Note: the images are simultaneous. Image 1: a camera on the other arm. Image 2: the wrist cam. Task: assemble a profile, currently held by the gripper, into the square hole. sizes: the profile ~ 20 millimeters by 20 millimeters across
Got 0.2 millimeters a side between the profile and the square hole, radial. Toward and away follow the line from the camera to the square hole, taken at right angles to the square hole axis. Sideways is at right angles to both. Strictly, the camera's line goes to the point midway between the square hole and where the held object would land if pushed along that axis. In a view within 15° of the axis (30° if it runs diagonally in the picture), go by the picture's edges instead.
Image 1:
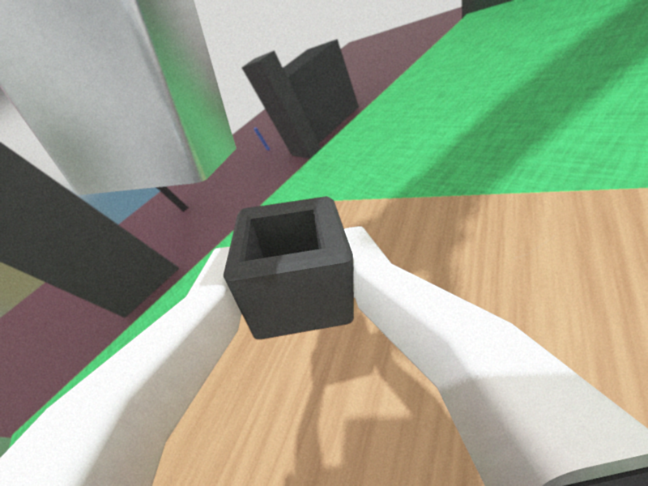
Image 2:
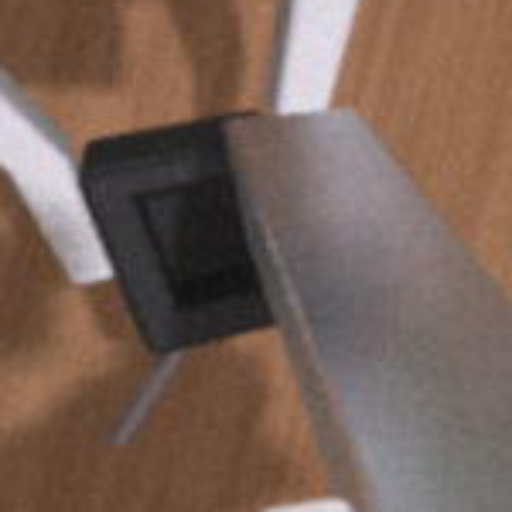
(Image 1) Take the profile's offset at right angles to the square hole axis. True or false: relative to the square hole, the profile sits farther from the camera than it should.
False
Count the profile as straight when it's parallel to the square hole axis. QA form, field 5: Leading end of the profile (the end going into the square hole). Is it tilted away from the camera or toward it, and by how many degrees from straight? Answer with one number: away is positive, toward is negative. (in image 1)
-4°
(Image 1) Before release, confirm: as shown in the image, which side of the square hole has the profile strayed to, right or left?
Left
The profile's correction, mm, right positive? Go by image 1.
19 mm
